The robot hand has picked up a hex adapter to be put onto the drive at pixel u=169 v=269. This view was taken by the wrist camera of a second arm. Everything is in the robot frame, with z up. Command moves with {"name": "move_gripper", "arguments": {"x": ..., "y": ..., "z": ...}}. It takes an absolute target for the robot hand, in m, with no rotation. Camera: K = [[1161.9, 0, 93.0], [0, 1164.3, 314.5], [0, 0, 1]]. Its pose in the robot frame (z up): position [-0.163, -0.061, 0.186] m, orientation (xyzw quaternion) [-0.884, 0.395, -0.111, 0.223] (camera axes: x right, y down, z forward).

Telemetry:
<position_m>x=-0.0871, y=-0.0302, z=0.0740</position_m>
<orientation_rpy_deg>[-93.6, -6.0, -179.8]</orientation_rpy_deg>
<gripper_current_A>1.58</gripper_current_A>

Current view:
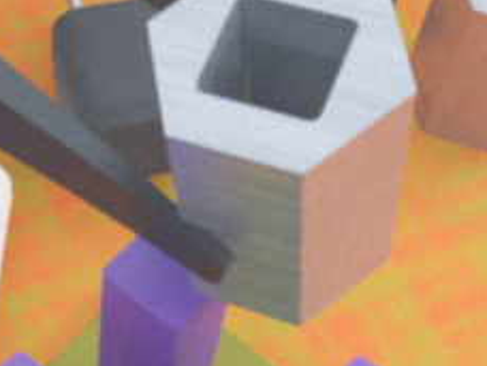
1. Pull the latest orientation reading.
[-93.6, -6.0, -179.8]
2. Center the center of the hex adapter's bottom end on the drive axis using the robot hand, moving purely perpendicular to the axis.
{"name": "move_gripper", "arguments": {"x": -0.0999, "y": -0.0228, "z": 0.0740}}
